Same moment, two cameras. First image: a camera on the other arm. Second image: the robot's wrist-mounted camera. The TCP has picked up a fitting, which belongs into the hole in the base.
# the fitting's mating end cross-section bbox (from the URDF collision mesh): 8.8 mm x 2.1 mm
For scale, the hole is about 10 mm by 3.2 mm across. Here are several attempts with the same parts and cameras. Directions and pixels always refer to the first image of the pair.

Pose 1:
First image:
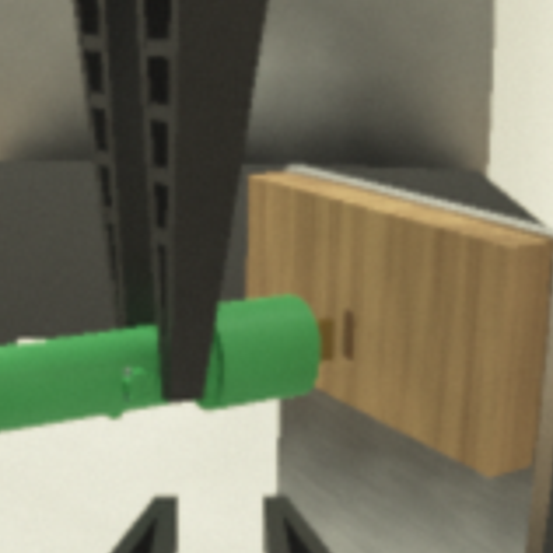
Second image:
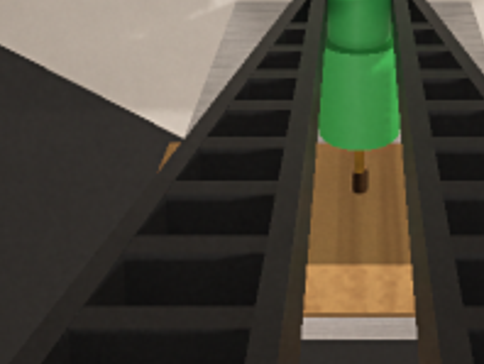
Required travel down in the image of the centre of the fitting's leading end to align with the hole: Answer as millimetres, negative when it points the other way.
0.0
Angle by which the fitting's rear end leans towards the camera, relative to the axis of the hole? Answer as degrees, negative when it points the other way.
0
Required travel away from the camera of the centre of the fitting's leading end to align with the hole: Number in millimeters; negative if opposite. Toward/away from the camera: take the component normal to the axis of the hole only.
0.0
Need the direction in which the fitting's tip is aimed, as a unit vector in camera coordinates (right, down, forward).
[0.87, -0.11, 0.48]

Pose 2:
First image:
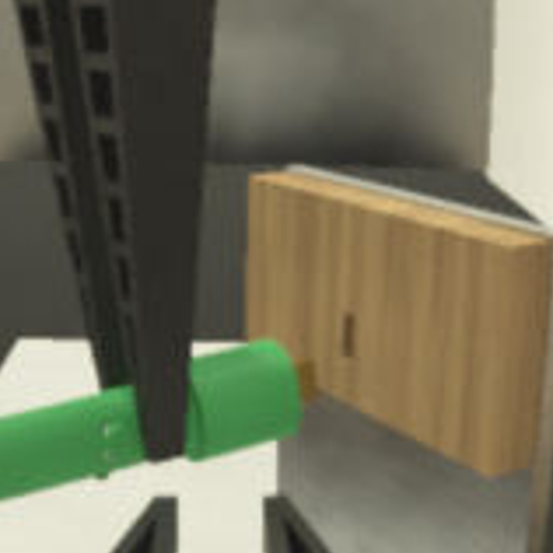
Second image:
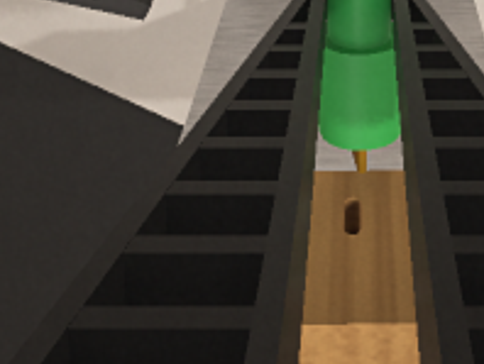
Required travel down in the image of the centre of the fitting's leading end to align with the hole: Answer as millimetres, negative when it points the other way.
-6.9
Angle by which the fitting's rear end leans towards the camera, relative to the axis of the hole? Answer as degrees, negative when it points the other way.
-3
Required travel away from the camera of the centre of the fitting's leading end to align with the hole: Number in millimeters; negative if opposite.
-4.2
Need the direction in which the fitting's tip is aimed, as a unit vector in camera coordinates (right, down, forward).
[0.88, -0.19, 0.43]

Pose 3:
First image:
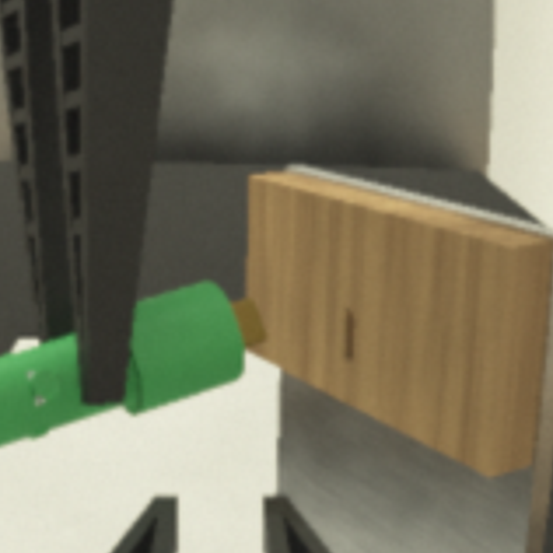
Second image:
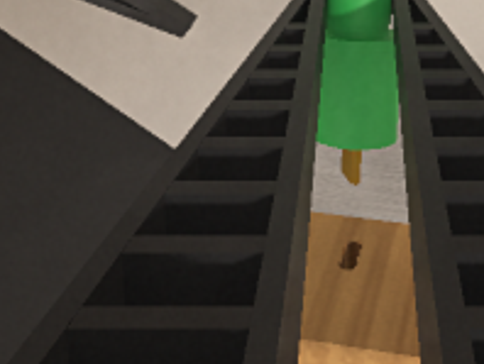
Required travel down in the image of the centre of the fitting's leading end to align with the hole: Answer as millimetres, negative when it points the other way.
5.8
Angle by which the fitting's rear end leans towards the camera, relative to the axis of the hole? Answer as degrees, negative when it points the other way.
-3
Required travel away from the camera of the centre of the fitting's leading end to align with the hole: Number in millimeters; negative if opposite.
1.3
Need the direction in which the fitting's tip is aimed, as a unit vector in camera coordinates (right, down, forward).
[0.87, -0.26, 0.43]

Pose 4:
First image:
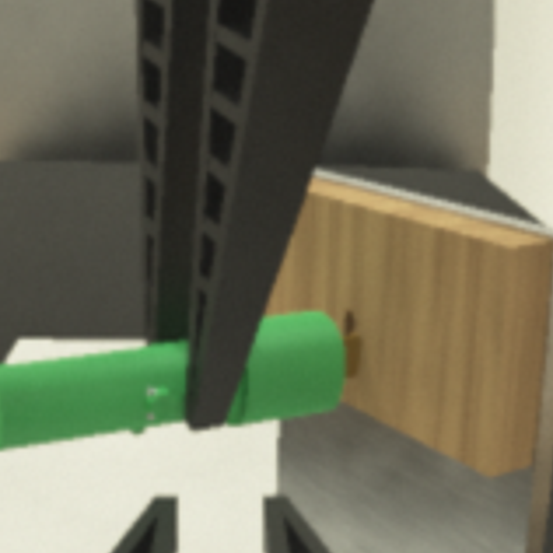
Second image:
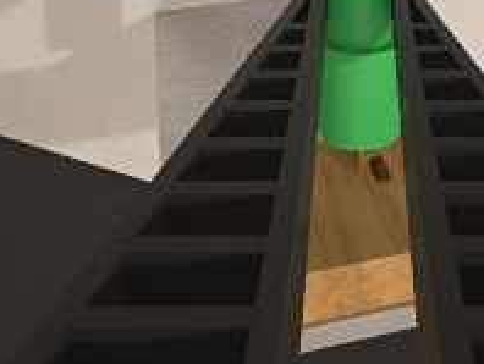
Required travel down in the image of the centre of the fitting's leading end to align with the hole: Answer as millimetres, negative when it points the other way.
-4.0
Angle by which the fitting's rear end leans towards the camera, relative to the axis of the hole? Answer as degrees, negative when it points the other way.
-2
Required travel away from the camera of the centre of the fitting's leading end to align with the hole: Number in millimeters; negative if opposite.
2.5
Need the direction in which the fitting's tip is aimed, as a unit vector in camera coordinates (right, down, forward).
[0.89, -0.10, 0.44]

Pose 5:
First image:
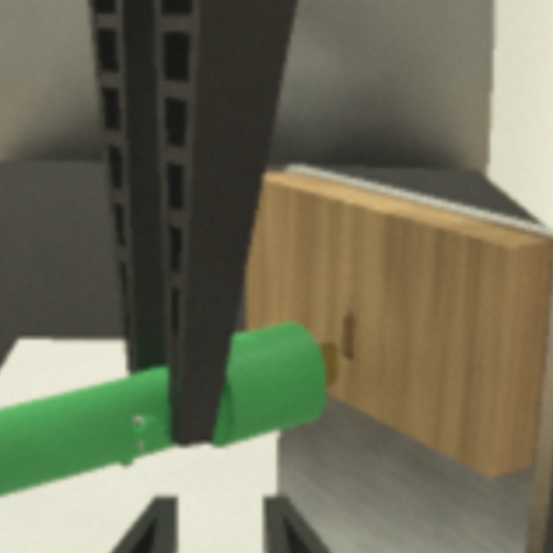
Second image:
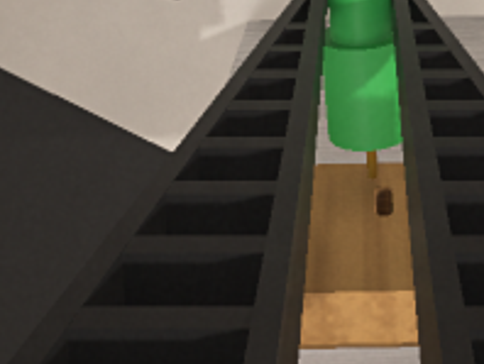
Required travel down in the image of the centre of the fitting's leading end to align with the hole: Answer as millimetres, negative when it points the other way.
-4.5
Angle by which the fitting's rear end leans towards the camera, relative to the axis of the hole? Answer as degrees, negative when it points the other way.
2
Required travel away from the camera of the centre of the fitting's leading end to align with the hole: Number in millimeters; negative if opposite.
0.5
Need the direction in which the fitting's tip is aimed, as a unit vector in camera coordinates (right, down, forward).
[0.84, -0.19, 0.50]

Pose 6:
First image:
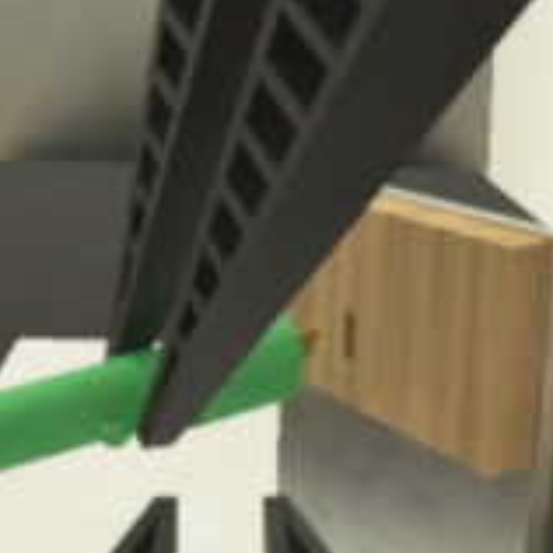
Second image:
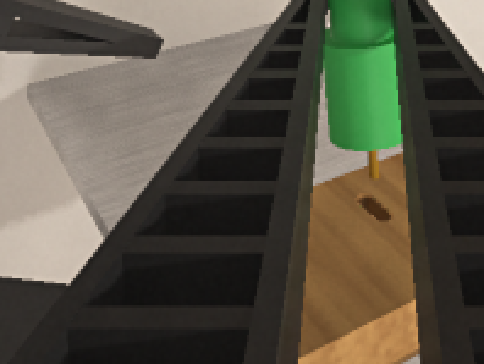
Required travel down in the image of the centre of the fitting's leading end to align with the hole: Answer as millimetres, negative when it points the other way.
0.1
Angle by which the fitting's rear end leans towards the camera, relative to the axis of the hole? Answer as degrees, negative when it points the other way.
-2
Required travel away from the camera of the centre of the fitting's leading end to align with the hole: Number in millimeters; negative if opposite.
-0.1
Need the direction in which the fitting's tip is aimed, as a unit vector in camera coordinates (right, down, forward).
[0.87, -0.22, 0.45]
